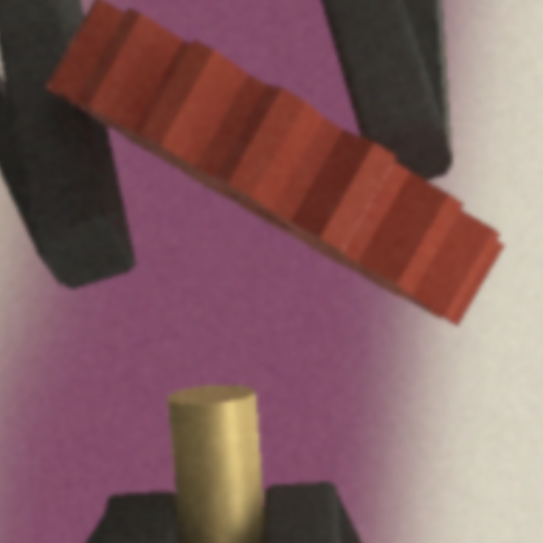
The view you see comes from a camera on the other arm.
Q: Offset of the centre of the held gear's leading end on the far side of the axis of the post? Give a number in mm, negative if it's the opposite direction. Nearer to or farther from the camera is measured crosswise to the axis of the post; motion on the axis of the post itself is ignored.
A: -2.6

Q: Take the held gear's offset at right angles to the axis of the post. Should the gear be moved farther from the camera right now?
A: Yes

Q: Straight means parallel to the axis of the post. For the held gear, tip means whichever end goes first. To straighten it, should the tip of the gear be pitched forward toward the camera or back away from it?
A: The tip should be pitched back away from the camera.

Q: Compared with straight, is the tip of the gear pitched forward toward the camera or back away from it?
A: The tip is pitched forward toward the camera.
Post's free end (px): (211, 394)
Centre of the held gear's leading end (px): (254, 208)
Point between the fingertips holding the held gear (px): (247, 209)
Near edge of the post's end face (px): (211, 404)
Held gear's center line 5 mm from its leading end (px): (287, 151)
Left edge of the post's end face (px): (167, 397)
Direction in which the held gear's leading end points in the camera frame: [-0.50, 0.86, 0.06]
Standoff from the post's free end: 14.8 mm
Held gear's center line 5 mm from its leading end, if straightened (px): (250, 142)
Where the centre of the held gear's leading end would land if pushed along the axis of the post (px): (268, 397)
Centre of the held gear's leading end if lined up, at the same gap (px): (196, 209)
